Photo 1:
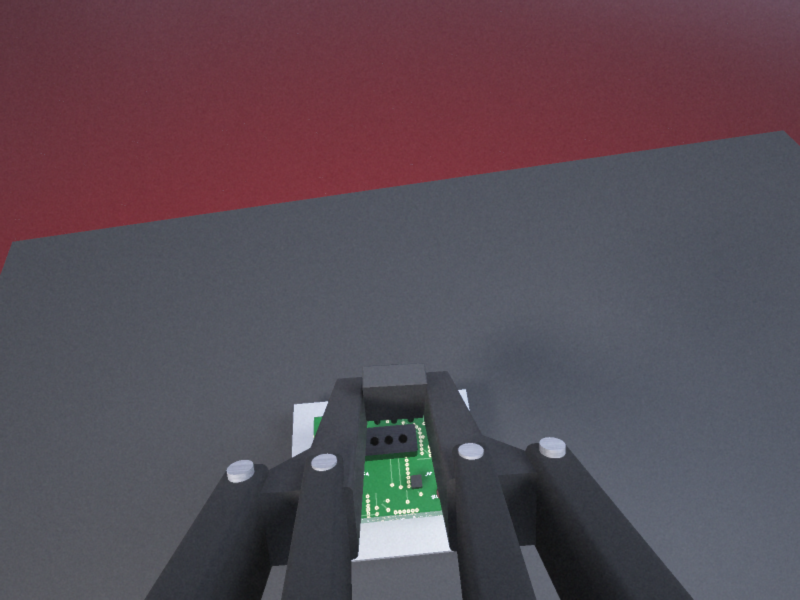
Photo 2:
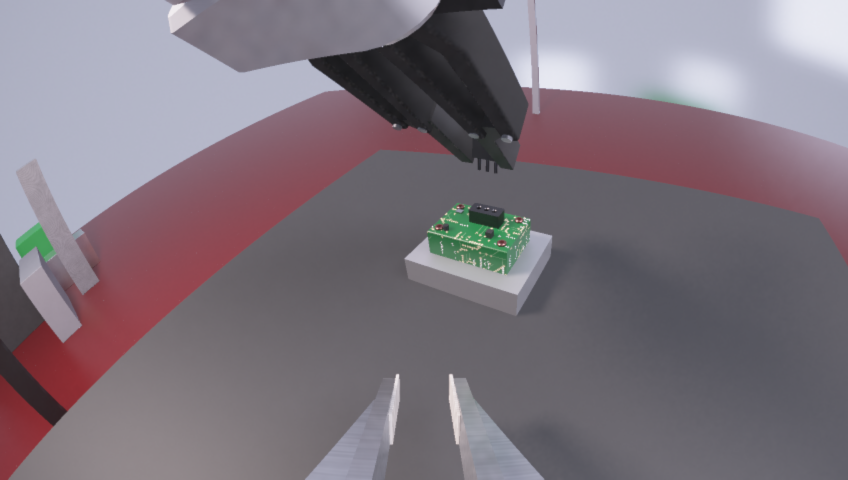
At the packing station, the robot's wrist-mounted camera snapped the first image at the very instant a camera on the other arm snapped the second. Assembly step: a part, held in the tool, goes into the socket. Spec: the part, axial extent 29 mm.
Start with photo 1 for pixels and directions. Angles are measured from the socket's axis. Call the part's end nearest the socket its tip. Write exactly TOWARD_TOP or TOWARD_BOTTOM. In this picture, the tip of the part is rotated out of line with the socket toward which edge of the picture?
TOWARD_BOTTOM
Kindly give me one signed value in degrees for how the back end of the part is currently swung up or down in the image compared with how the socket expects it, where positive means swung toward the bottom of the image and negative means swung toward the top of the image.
-6°
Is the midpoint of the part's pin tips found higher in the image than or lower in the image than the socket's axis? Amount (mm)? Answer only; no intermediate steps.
1 mm lower
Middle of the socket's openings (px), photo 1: (388, 439)
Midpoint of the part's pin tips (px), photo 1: (394, 420)
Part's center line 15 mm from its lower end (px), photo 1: (394, 398)
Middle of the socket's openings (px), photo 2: (486, 209)
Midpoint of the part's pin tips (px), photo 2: (487, 171)
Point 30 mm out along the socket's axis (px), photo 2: (484, 162)
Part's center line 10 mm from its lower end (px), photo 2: (487, 154)
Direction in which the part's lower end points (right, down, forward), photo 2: [0.04, 0.86, 0.50]
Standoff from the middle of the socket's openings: 26 mm
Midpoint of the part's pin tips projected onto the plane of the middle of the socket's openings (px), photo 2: (489, 211)
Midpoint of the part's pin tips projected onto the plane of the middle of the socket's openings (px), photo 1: (395, 442)
